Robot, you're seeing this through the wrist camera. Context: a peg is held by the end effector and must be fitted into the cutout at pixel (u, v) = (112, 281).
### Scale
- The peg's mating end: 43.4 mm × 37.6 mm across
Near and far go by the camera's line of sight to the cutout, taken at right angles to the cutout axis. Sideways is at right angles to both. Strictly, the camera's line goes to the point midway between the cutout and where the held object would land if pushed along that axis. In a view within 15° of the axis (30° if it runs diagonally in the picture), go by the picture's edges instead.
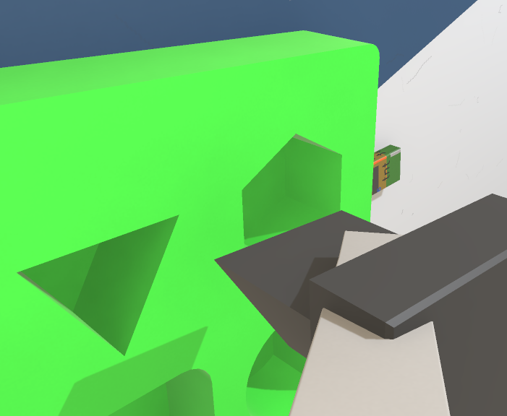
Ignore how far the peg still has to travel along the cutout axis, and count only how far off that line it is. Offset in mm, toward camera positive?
-21.1 mm
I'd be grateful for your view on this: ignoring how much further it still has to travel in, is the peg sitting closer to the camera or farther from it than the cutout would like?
farther
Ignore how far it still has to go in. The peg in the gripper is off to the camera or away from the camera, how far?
Away from the camera, 21.1 mm.
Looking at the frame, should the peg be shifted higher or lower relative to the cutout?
Lower
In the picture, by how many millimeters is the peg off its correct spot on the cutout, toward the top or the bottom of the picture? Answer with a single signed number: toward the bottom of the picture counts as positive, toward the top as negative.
-26.6 mm
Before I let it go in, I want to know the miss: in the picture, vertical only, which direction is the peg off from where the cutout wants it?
Up
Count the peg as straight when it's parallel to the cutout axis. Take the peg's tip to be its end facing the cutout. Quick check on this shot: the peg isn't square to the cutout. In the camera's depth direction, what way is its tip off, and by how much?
Away from the camera, 5°
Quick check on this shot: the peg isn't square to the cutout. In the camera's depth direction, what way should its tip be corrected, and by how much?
Toward the camera, 5°
